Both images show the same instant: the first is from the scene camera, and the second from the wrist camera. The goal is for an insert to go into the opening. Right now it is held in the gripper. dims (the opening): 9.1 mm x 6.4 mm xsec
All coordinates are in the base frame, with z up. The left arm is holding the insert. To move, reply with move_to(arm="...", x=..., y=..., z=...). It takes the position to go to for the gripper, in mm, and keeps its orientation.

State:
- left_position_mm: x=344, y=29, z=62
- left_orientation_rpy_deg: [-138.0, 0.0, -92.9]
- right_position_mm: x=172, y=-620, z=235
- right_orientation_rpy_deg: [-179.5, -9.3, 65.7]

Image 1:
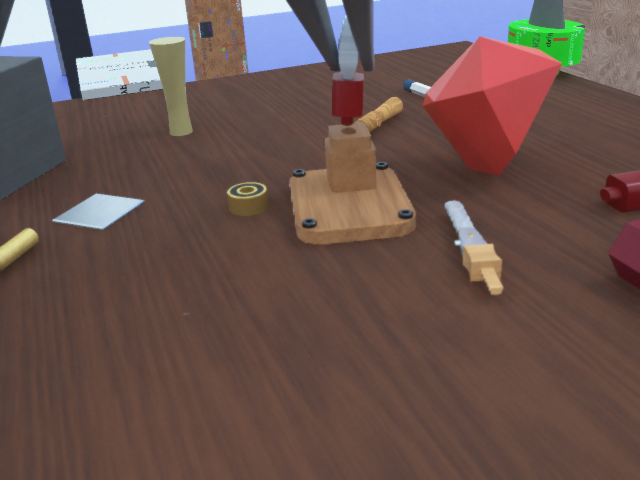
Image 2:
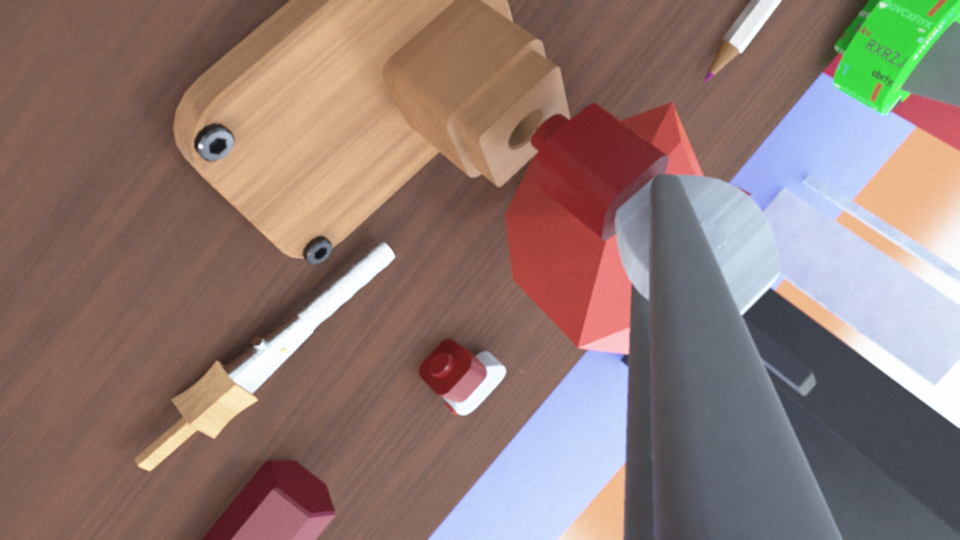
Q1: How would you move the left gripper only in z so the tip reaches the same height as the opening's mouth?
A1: move_to(arm="left", x=344, y=29, z=59)
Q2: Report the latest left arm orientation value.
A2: [-138.0, 0.0, -92.9]
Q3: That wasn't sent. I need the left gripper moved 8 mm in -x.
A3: move_to(arm="left", x=336, y=29, z=62)
